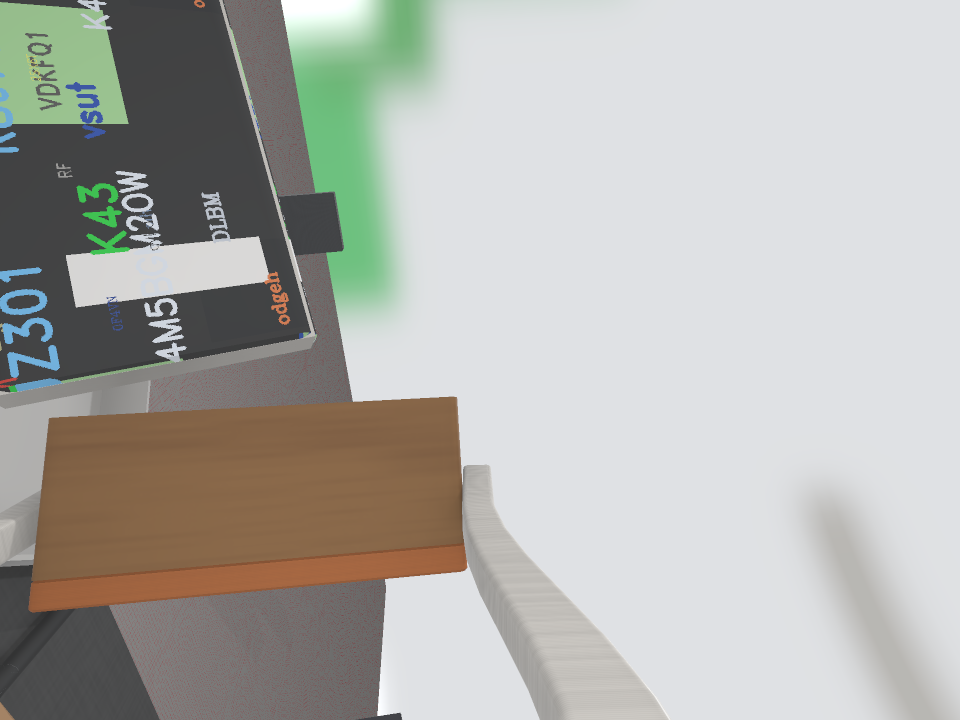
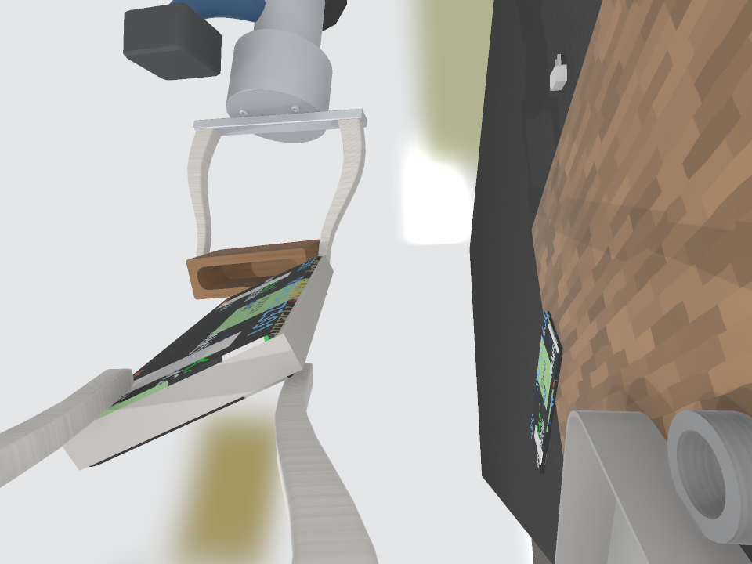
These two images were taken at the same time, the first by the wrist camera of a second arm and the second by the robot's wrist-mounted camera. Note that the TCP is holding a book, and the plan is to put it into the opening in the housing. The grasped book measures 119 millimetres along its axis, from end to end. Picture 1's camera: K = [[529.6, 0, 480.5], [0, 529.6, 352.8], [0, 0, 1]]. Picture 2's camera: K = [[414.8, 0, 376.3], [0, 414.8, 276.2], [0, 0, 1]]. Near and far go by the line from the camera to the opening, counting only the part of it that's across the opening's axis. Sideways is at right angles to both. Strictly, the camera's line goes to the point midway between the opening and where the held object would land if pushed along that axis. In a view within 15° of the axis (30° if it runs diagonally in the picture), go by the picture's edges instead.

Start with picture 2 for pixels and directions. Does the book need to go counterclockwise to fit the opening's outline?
No

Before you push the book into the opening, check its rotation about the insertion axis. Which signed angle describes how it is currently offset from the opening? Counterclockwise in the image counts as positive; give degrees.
+18°

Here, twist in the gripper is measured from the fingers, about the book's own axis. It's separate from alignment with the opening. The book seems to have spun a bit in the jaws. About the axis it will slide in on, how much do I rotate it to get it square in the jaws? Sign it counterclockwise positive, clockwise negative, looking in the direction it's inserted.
-24°

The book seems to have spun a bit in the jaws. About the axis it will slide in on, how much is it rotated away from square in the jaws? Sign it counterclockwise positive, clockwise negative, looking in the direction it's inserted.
24°

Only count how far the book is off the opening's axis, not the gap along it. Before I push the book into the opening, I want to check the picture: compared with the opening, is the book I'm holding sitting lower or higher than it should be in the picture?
lower

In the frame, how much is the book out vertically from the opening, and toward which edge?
13.2 mm, toward the bottom edge

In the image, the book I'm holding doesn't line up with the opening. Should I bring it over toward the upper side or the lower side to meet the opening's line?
upper

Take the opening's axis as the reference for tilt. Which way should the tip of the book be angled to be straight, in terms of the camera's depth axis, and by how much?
Toward the camera, 14°

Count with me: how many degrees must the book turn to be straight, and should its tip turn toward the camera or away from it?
14 degrees, toward the camera.

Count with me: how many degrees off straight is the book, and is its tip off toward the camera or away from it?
14 degrees, away from the camera.

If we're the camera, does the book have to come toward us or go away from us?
away from us

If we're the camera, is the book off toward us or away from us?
toward us
